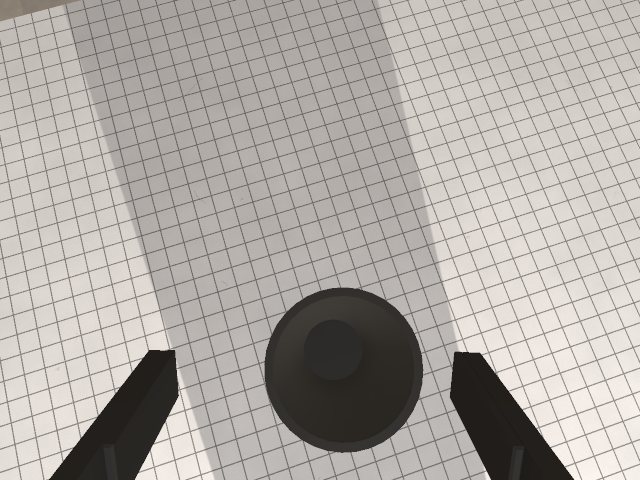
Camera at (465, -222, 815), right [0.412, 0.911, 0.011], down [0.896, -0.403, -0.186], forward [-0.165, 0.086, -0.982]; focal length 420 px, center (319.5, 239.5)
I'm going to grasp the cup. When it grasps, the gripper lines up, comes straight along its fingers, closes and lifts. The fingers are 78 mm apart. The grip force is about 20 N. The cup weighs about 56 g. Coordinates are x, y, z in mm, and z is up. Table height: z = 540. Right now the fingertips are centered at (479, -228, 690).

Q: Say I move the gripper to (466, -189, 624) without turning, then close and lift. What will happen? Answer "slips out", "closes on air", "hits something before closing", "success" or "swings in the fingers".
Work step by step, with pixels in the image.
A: Open fingertips: (295, 290) and (467, 292)
Their height above the table: 84 mm
Way in: a finger hits the cup at (283, 328).
Answer: hits something before closing

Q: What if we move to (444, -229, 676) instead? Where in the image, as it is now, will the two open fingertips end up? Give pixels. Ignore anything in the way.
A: (150, 269) and (385, 271)

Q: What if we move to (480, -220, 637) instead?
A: (240, 351) and (430, 352)
